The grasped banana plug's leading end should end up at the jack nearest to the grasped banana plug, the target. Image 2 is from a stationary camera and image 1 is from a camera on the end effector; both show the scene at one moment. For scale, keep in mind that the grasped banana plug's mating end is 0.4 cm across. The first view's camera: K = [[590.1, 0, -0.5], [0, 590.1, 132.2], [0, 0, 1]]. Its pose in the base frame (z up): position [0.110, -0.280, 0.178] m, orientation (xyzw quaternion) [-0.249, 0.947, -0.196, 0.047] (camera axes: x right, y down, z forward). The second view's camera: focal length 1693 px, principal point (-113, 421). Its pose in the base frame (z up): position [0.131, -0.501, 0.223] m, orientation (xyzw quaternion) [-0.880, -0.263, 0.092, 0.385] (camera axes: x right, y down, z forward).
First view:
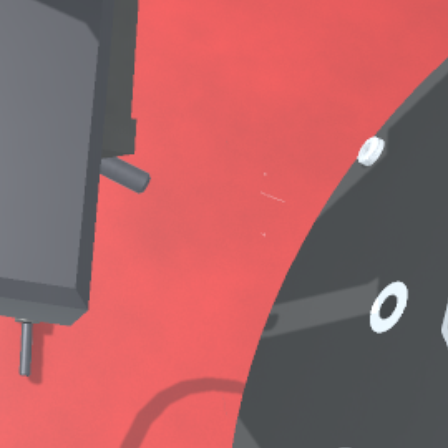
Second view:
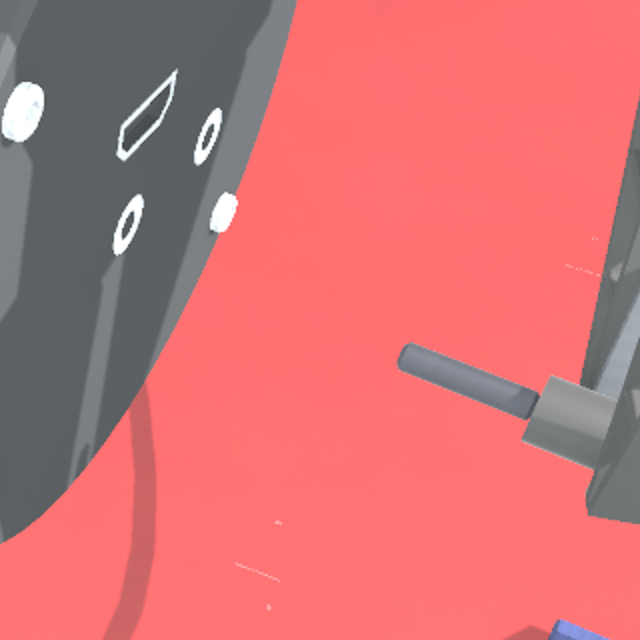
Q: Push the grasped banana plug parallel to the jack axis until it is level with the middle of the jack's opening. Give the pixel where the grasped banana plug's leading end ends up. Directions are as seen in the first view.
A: (379, 303)

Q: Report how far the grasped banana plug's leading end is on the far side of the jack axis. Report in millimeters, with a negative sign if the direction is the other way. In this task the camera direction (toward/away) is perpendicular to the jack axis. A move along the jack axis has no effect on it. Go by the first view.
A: 3

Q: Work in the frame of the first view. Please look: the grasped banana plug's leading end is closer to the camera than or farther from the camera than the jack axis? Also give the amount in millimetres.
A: farther, 3 mm

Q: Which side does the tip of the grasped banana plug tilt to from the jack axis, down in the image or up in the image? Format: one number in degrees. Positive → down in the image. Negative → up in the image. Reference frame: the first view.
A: -0.5

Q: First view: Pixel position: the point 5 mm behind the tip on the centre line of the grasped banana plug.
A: (120, 172)

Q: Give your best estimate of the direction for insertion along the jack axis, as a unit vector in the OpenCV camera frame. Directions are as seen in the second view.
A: [-0.84, -0.39, 0.37]

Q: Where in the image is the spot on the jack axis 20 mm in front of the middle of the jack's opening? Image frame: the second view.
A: (261, 276)

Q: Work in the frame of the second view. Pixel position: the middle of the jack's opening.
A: (128, 224)

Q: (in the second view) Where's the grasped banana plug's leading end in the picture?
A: (400, 354)

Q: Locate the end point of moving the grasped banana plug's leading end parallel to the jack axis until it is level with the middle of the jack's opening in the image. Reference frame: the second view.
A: (122, 244)

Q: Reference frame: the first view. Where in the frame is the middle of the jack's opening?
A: (388, 307)

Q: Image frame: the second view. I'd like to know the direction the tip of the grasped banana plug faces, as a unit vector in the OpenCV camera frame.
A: [-0.85, -0.39, 0.36]

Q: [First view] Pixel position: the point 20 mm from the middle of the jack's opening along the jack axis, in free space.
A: (266, 244)

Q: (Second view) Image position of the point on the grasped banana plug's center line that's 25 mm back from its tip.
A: (591, 429)

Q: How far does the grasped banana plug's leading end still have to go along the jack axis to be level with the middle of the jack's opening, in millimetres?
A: 41 mm

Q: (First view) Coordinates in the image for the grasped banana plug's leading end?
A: (147, 185)
